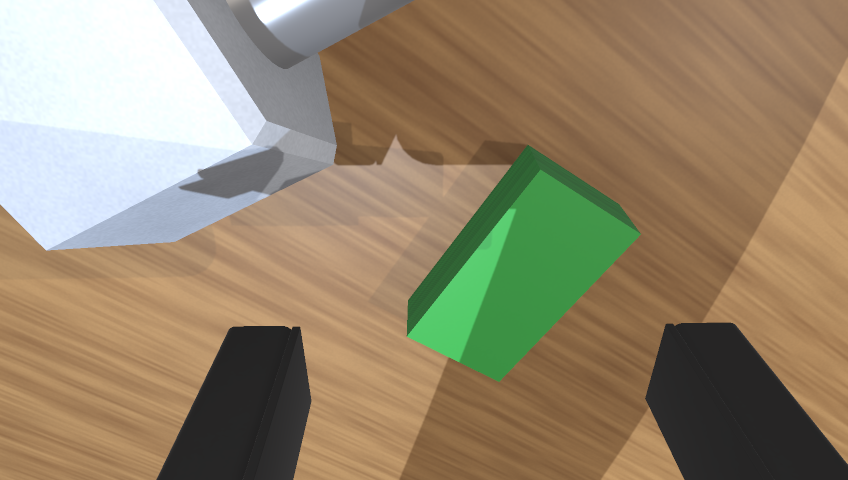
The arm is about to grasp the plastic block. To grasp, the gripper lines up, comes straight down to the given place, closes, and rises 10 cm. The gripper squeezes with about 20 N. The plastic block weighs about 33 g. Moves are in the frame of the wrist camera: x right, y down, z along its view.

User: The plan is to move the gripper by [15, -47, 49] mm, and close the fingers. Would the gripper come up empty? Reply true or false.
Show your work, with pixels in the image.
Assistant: Open fingertips: [404, 144] and [633, 143]
Their height above the table: 3 mm
Way in: clear.
The fingers overlap it by 15 mm from their tips.
They meet a corner or a slope.
That's too steep for friction to hold.
Answer: true
